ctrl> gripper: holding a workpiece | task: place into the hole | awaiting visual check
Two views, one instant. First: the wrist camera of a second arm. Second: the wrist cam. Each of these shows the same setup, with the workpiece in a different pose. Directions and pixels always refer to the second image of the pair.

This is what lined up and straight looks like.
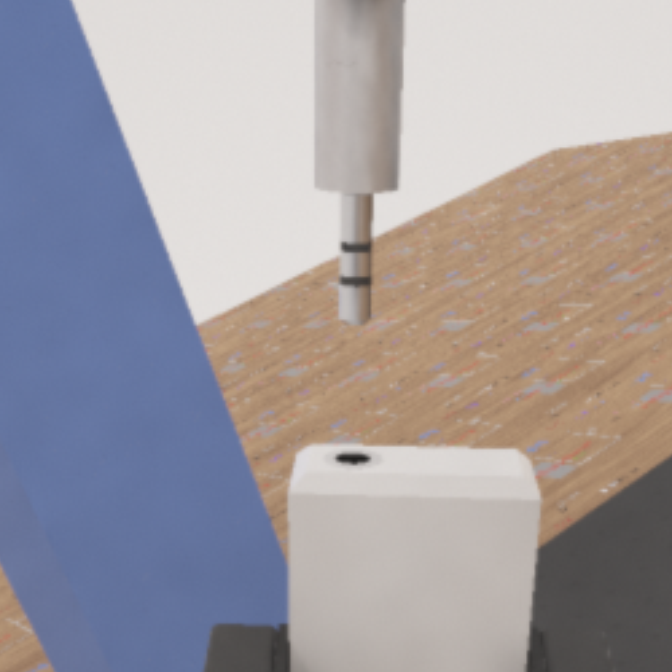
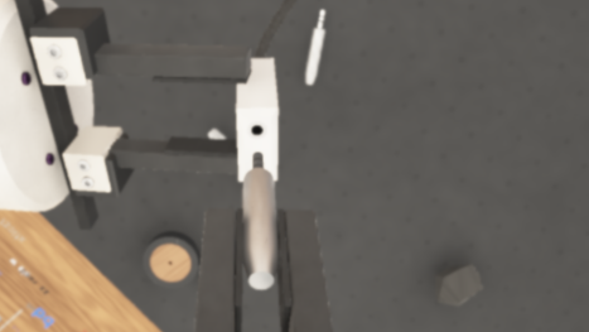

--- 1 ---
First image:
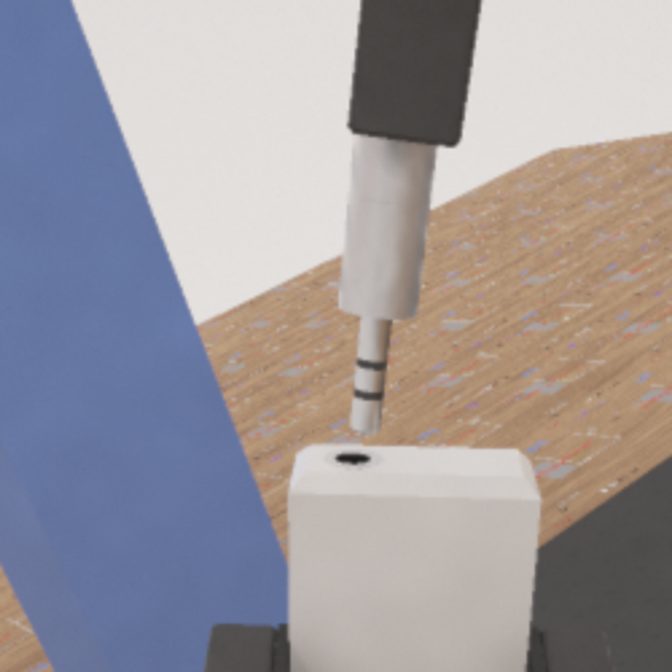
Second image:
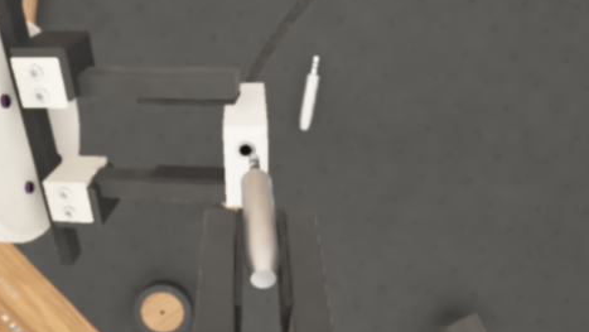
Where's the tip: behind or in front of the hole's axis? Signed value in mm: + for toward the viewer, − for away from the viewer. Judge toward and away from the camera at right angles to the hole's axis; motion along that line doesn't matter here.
-1
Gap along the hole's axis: 2 mm

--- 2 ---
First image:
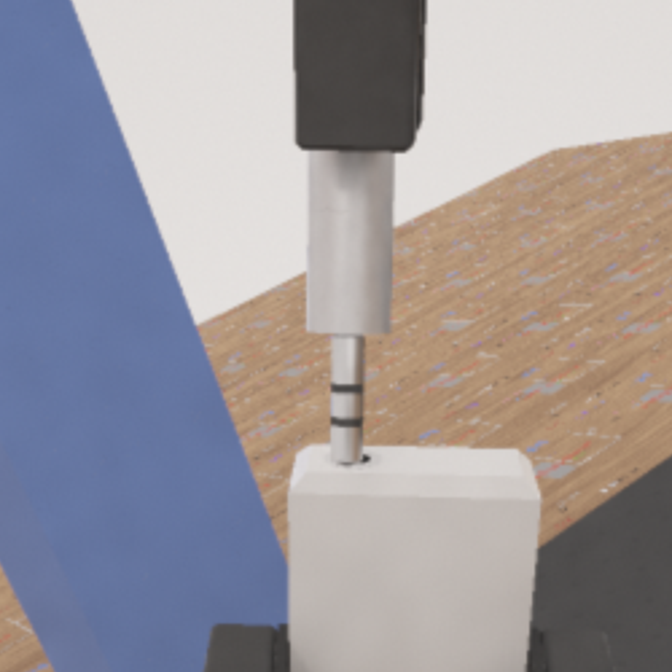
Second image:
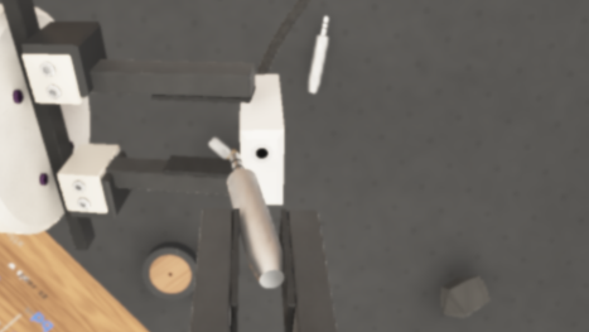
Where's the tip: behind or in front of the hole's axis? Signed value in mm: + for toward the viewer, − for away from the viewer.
0
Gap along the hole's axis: 2 mm

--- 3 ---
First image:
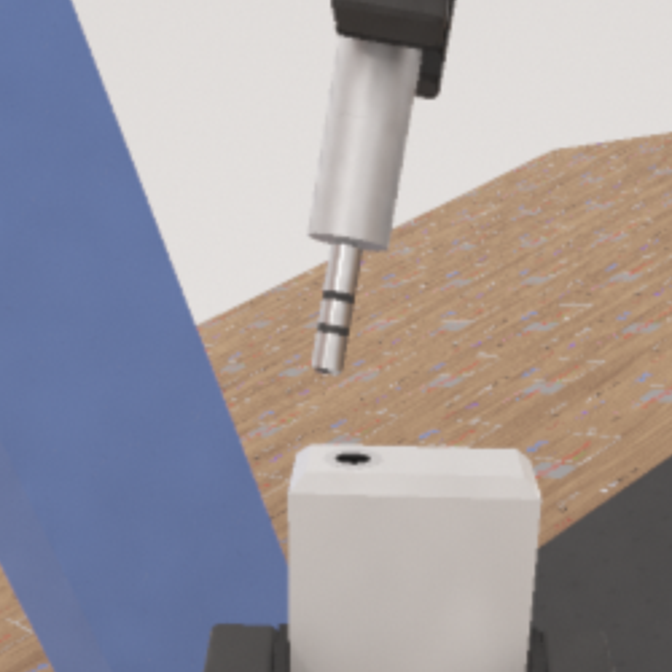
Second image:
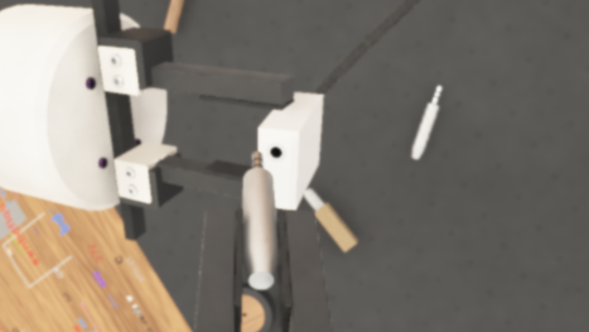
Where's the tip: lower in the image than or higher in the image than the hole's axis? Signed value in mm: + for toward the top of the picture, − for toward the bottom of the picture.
3
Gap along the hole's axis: 11 mm

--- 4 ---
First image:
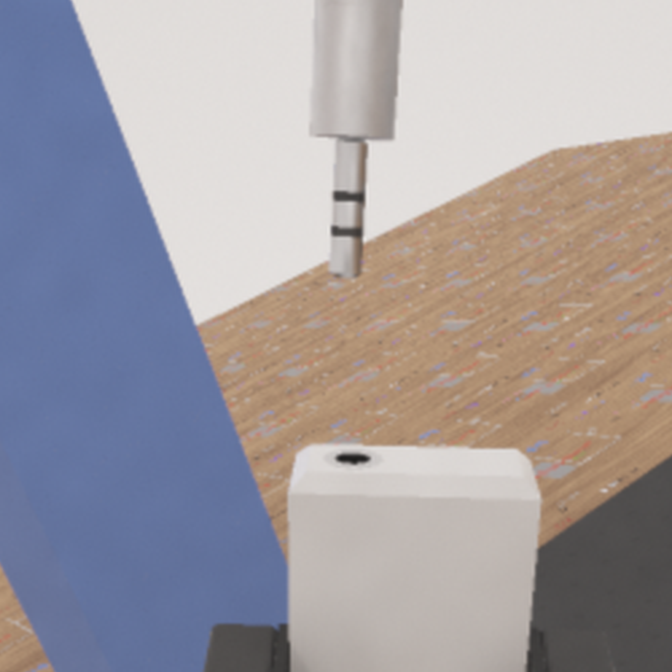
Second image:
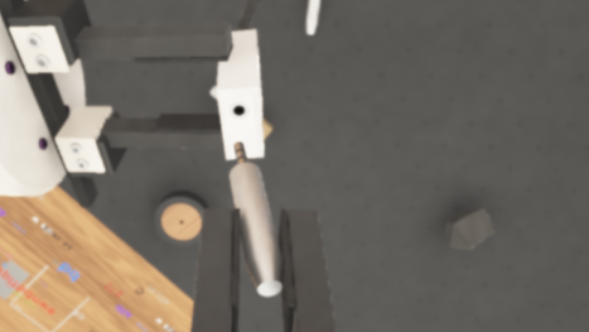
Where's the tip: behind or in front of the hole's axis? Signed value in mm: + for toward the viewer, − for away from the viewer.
1
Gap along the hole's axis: 20 mm
